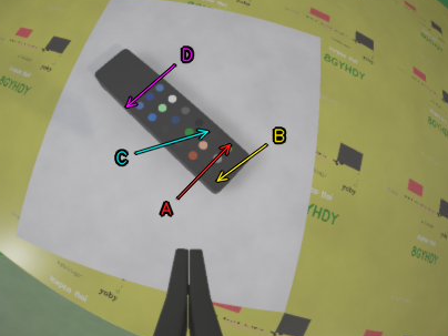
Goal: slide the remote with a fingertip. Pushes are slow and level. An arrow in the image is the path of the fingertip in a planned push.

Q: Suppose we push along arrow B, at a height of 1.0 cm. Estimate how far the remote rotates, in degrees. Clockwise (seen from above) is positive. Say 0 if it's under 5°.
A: 19
